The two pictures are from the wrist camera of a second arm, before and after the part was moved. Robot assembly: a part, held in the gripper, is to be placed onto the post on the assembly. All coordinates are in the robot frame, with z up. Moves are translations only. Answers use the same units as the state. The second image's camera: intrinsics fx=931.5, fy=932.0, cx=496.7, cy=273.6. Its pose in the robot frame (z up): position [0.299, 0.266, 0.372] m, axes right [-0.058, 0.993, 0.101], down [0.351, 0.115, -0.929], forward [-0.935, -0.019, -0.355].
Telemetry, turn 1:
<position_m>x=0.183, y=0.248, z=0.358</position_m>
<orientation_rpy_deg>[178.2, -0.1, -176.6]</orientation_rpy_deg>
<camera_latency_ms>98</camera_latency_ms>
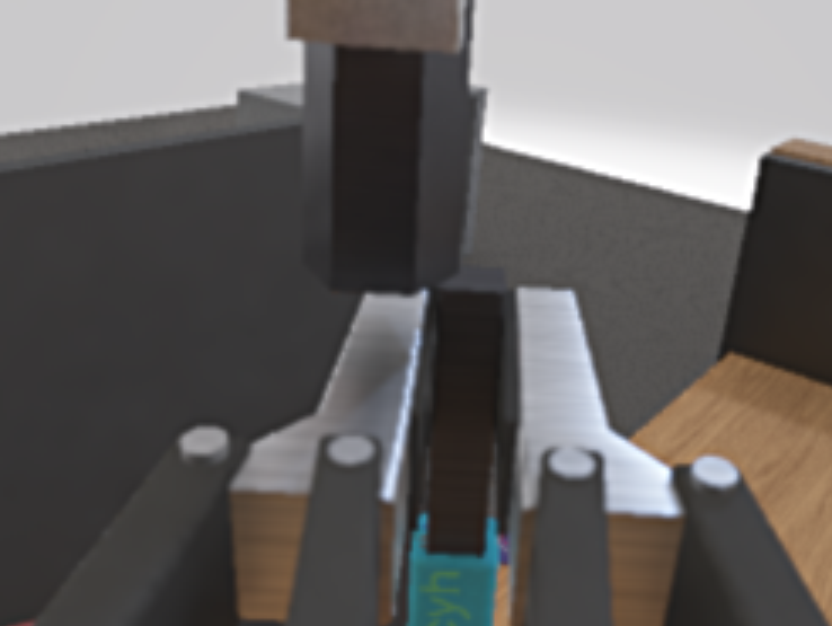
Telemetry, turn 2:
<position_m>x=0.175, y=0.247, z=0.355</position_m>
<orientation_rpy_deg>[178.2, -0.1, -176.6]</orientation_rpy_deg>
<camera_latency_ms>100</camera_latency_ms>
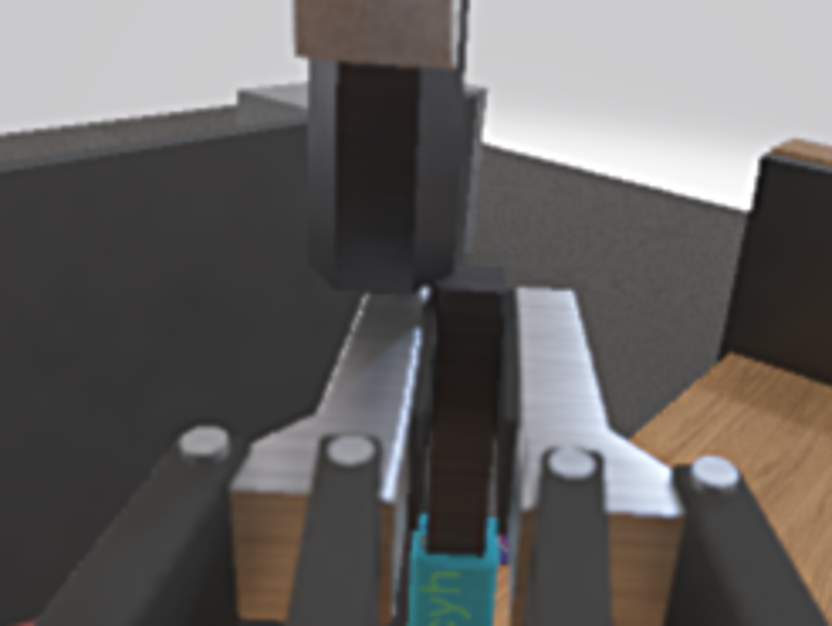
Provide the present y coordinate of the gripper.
0.247

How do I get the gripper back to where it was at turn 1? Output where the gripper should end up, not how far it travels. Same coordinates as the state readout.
x=0.183, y=0.248, z=0.358
